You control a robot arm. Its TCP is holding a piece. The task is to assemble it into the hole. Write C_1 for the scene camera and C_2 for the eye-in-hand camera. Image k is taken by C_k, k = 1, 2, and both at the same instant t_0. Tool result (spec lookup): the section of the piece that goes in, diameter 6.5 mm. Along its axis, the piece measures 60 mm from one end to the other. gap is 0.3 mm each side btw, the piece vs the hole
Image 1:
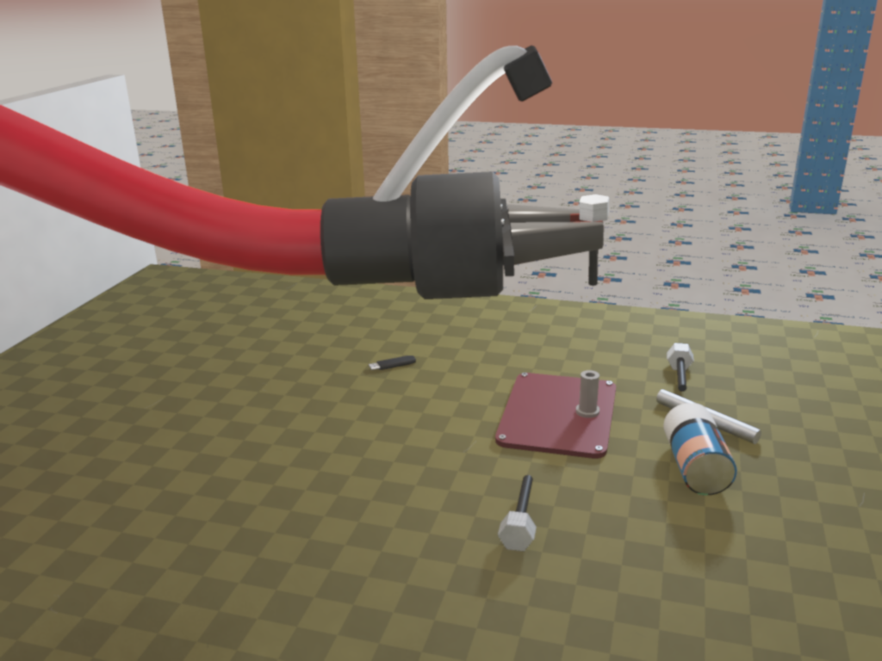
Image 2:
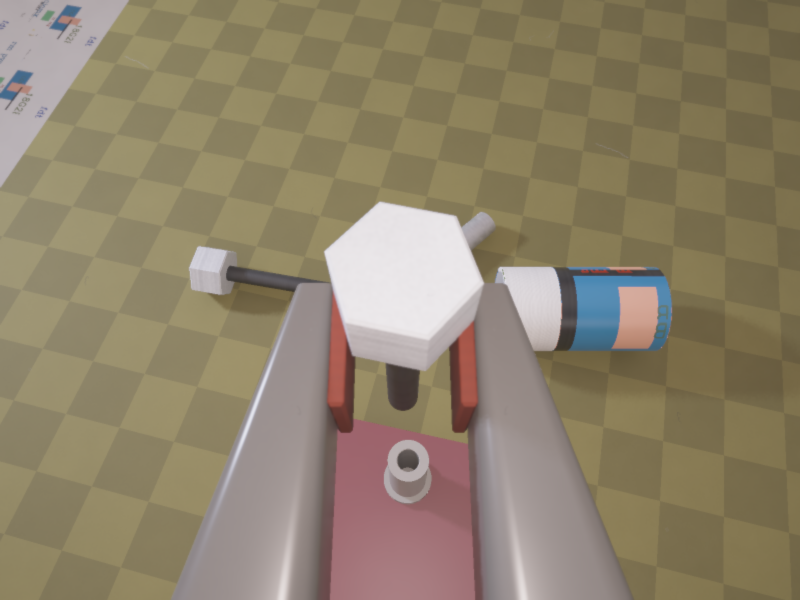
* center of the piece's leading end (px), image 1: [593, 284]
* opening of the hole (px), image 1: [590, 374]
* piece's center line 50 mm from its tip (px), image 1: [594, 214]
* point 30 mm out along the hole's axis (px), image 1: [592, 337]
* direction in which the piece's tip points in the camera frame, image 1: [0.06, 0.90, 0.43]
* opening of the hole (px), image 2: [408, 460]
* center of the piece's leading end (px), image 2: [402, 396]
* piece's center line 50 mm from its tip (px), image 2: [403, 299]
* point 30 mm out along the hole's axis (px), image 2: [409, 435]
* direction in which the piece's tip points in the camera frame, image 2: [0.00, 0.42, 0.91]
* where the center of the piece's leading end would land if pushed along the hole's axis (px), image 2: [402, 466]
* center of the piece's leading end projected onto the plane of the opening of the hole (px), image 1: [587, 373]

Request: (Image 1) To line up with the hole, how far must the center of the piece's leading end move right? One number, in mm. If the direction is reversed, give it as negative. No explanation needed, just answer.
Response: 2.1

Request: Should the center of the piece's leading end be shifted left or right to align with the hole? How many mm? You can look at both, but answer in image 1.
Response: right, 2.1 mm

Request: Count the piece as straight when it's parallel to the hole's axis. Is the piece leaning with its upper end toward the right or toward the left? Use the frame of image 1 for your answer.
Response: Its upper end is leaning toward the left.

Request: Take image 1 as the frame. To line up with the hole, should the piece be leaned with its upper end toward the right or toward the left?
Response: Its upper end should be leaned toward the right.

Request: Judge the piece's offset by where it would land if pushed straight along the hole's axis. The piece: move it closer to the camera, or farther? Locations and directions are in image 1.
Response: Closer

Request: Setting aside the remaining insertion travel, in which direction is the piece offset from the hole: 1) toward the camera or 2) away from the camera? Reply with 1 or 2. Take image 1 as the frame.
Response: 2
